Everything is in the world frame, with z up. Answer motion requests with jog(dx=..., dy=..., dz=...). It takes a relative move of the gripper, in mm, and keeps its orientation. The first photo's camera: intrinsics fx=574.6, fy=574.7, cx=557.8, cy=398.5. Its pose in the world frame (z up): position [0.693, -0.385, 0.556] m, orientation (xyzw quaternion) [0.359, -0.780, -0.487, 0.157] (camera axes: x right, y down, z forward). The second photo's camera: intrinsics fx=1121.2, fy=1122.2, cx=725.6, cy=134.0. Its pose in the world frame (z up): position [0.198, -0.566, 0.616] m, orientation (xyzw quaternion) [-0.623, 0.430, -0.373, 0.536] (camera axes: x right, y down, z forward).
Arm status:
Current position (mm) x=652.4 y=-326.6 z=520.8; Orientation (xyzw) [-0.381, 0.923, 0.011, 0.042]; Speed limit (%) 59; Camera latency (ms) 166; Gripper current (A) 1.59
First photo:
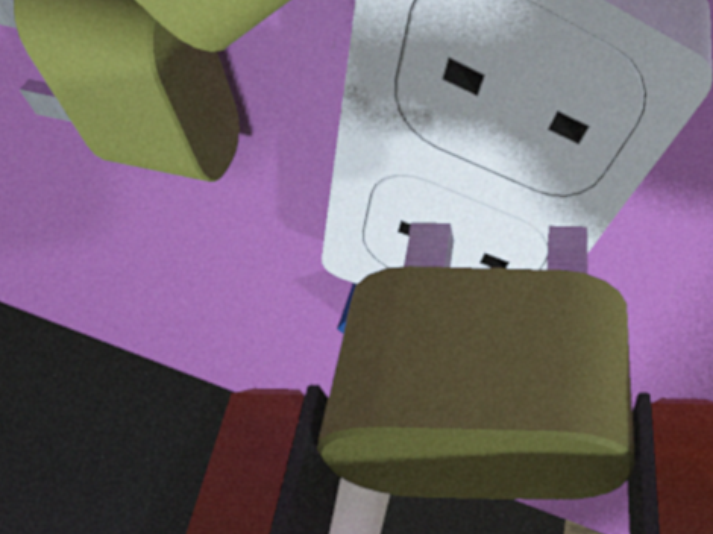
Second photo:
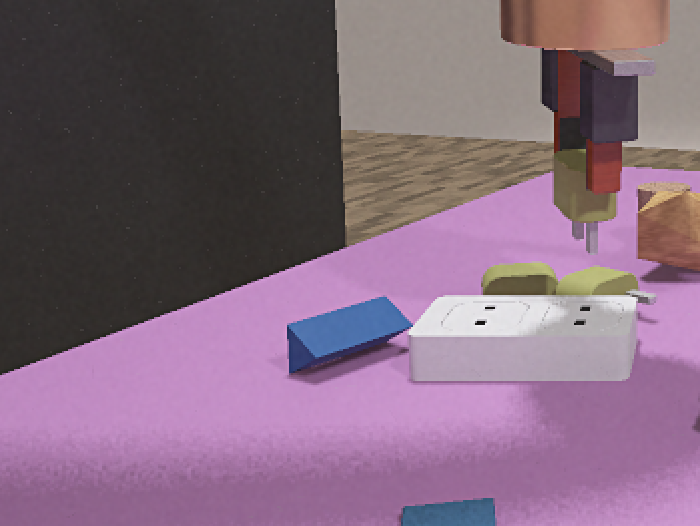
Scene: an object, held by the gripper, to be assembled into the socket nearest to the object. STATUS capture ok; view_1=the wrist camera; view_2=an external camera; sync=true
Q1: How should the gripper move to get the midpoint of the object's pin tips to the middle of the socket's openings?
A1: jog(dx=0.8, dy=2.0, dz=-34.4)
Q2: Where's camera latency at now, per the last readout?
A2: 166 ms
